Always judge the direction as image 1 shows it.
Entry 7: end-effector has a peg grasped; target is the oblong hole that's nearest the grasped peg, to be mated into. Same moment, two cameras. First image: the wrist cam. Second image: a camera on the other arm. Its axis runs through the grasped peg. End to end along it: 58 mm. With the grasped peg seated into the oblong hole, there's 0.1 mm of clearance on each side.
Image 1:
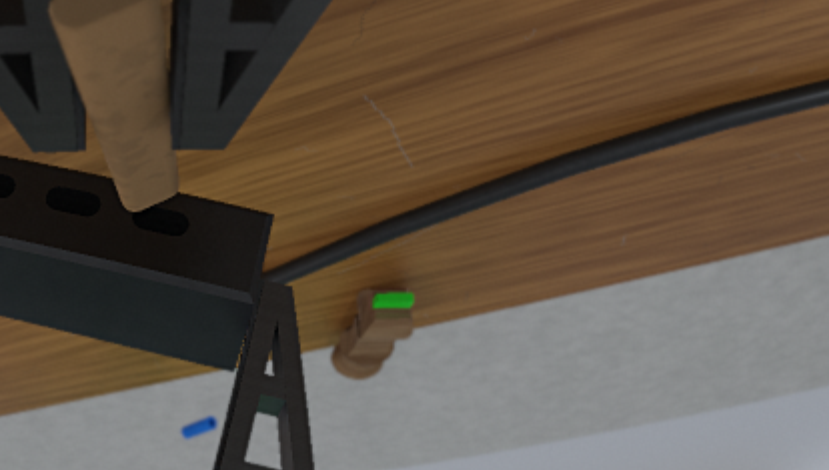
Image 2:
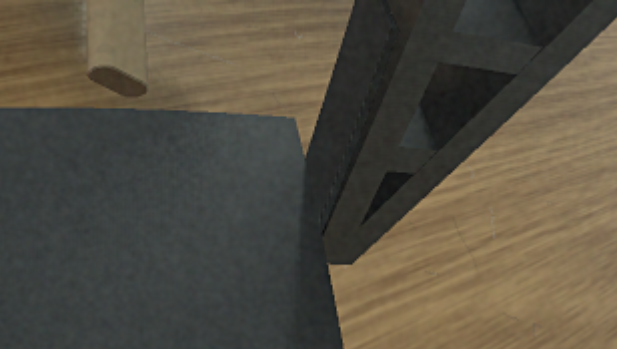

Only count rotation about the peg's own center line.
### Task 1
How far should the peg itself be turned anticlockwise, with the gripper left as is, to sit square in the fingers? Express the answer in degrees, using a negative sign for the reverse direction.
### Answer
-23
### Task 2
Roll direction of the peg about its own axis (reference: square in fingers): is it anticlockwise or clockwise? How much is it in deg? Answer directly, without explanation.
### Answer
23° anticlockwise
